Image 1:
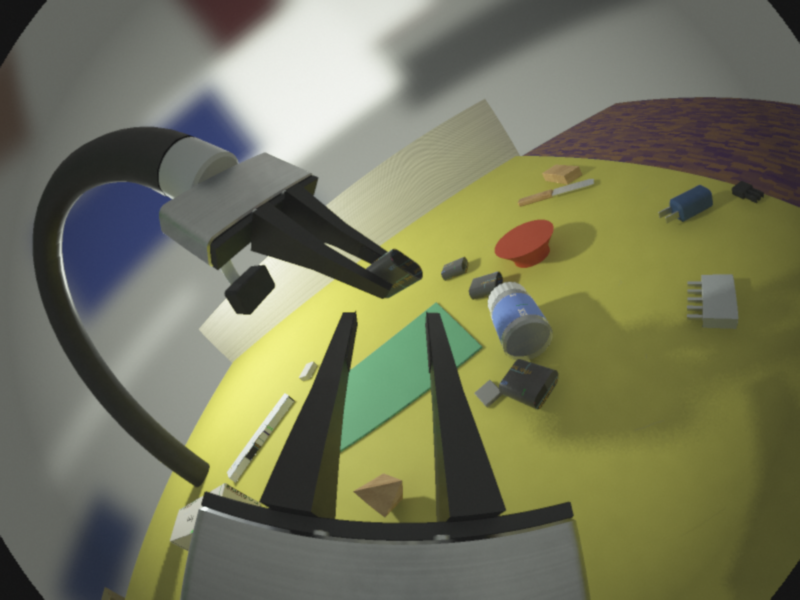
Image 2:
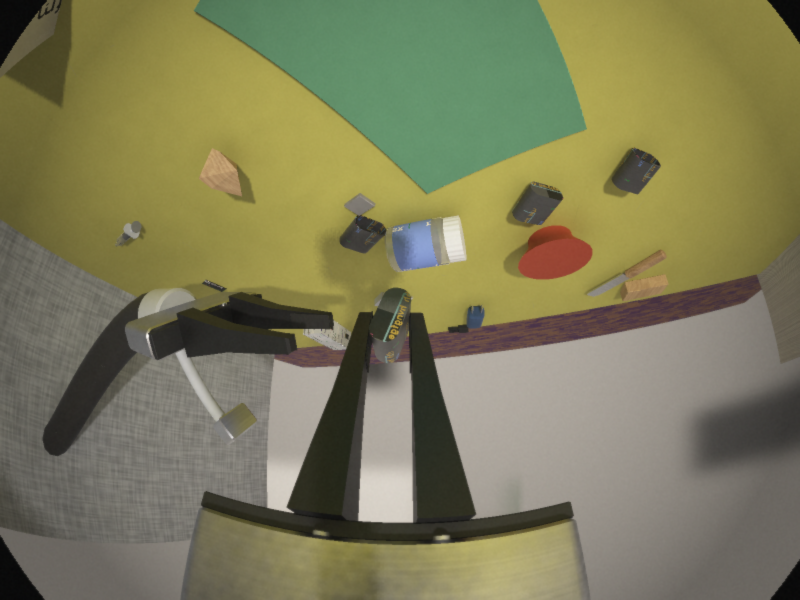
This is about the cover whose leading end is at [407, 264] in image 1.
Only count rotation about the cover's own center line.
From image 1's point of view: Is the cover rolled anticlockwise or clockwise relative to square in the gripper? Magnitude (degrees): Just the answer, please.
anticlockwise, 20°
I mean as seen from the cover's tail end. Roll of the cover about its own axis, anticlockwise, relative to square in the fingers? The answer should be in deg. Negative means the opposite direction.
-20
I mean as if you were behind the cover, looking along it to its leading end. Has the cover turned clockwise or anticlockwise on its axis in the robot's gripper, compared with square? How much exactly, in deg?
clockwise, 20°
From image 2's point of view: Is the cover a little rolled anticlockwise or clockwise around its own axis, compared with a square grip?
clockwise
